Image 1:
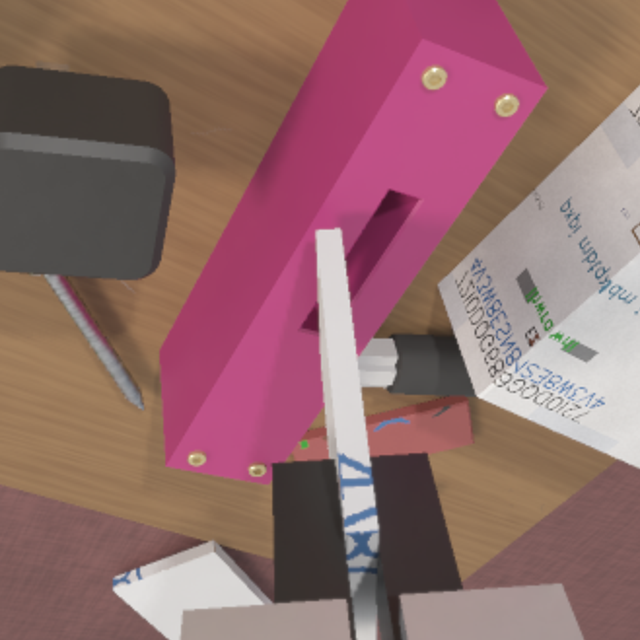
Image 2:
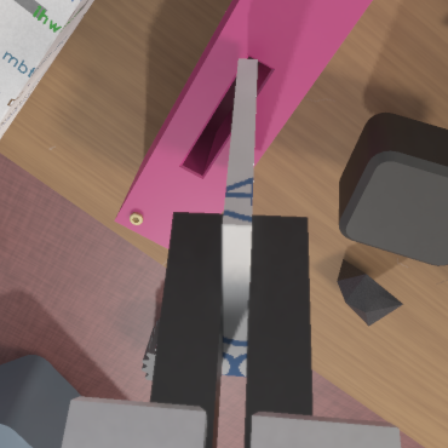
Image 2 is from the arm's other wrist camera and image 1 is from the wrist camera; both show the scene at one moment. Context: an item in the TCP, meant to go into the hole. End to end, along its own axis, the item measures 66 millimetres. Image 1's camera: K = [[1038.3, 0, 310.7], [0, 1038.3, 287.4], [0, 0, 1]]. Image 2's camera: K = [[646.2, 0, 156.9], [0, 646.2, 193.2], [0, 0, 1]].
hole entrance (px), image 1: (358, 268)
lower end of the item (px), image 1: (330, 300)
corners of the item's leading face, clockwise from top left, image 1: (315, 229), (340, 228), (342, 362), (320, 363)
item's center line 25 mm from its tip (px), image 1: (340, 396)
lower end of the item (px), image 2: (246, 125)
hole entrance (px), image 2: (223, 121)
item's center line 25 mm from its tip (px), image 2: (243, 178)
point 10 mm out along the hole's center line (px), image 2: (218, 139)
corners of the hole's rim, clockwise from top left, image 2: (248, 56), (271, 69), (202, 177), (181, 166)
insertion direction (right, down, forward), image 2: [0.23, -0.56, 0.80]
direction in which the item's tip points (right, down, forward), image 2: [0.14, -0.57, 0.81]
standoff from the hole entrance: 5.6 mm
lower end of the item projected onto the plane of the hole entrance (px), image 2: (248, 114)
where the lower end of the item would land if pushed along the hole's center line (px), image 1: (325, 280)
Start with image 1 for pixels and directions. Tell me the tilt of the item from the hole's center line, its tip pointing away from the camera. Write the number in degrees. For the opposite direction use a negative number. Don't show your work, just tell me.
1
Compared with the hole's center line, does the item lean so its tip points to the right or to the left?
right
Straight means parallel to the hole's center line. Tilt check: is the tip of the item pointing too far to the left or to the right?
right
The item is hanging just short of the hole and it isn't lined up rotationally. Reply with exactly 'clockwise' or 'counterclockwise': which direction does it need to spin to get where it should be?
clockwise
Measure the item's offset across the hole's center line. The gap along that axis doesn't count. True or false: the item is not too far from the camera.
False
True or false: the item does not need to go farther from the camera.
True
